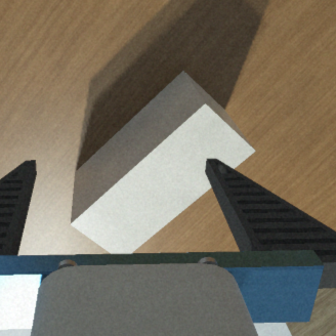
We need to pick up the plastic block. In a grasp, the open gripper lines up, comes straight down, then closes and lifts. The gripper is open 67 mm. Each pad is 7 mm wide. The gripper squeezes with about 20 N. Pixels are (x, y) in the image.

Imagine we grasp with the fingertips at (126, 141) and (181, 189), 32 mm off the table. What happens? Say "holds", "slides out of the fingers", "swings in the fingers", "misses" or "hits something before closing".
holds
